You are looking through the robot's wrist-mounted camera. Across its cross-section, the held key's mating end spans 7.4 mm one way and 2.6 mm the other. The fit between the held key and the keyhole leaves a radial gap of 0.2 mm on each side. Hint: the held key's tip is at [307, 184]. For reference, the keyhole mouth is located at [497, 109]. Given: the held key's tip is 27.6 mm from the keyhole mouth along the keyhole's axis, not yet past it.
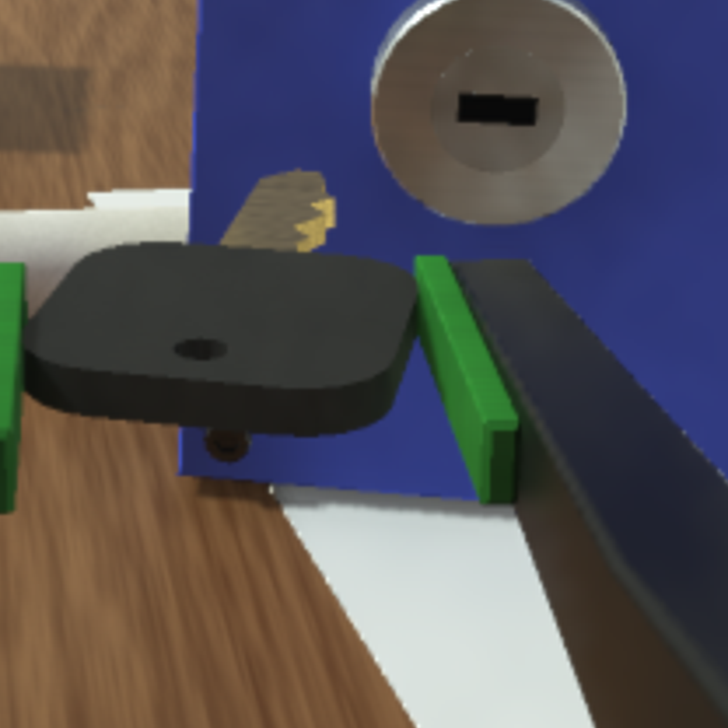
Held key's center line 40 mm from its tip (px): [213, 351]
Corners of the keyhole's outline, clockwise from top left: [459, 92], [538, 97], [535, 126], [456, 121]
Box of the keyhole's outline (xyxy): [456, 92, 538, 126]
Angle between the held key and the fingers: 15°
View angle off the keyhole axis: 17°
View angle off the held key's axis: 20°
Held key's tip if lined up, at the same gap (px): [511, 196]
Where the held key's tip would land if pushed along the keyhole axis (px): [317, 100]
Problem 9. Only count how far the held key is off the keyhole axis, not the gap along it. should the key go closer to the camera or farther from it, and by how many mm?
farther from the camera, 1.5 mm
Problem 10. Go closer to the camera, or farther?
Farther.
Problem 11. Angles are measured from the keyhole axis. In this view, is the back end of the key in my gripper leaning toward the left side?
Yes
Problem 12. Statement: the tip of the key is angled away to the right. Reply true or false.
true
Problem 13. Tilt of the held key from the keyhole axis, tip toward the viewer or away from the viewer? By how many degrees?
Away, 1°
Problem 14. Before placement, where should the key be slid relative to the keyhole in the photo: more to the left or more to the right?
It should be slid more to the right.
